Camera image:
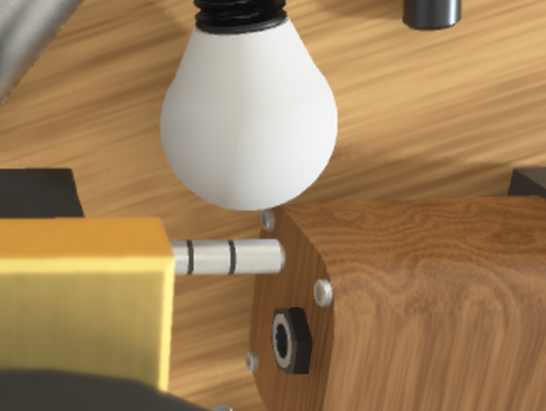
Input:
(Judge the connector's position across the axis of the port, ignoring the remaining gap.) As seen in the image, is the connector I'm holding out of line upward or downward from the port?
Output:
upward
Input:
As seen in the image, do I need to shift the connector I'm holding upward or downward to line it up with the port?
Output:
downward
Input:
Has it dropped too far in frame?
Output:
No
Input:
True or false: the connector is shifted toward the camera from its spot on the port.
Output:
True
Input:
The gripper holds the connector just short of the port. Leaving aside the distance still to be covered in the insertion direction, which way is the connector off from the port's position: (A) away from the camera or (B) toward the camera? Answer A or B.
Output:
B
